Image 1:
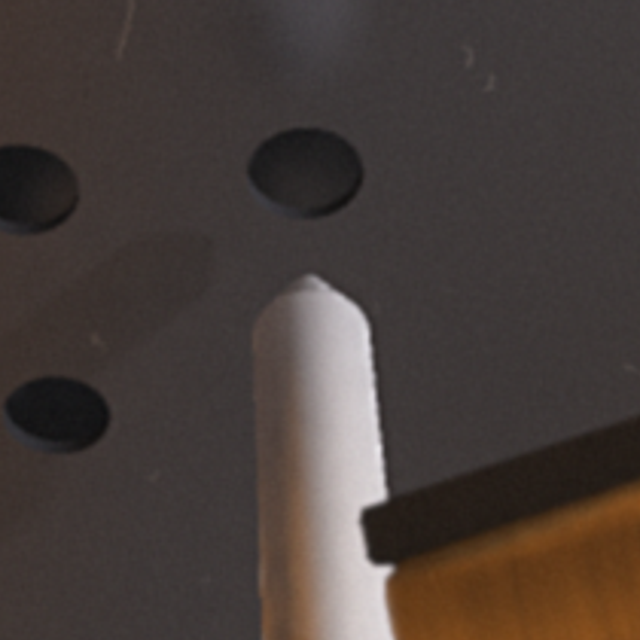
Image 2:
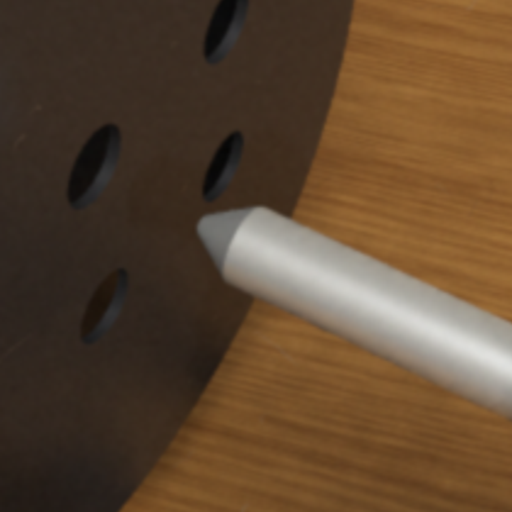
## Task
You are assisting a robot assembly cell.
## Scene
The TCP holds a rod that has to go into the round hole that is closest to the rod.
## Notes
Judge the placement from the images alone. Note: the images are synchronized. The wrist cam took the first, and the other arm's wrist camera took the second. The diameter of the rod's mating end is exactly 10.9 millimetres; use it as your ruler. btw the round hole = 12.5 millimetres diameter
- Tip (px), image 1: (307, 285)
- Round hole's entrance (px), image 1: (305, 174)
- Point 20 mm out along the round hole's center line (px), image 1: (314, 309)
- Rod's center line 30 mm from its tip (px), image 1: (324, 540)
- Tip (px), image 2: (202, 224)
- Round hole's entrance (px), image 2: (94, 166)
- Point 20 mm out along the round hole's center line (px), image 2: (223, 228)
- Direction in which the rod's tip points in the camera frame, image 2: [-0.87, -0.41, 0.28]
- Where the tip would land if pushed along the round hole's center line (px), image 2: (92, 171)
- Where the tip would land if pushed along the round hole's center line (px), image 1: (299, 170)
